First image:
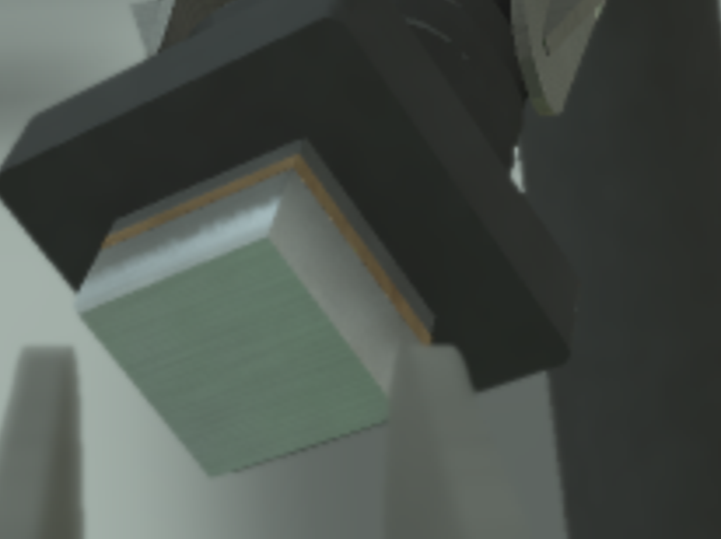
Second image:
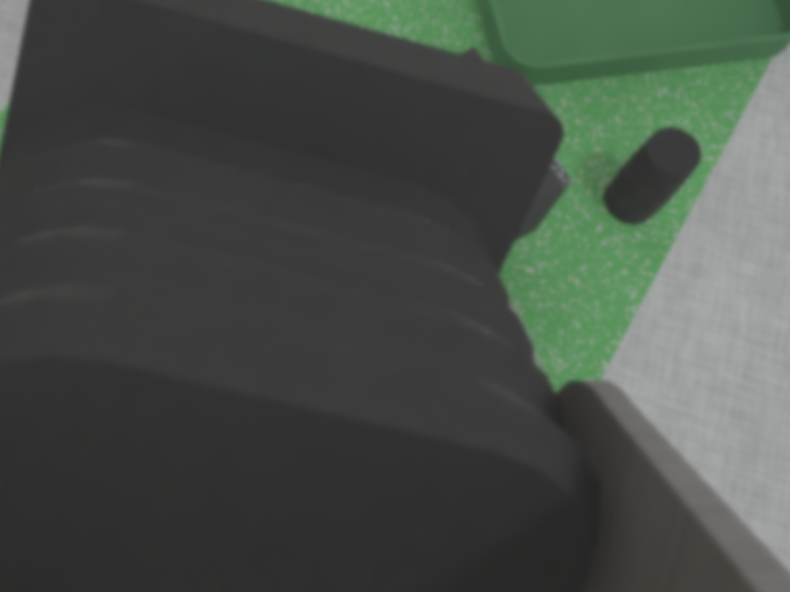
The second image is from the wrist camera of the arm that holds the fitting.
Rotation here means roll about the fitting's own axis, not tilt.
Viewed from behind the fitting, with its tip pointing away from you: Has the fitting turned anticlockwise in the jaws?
No

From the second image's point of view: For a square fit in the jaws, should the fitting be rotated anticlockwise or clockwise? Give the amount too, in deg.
16° anticlockwise

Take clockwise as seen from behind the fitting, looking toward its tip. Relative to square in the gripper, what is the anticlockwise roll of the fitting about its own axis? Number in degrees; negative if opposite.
-16
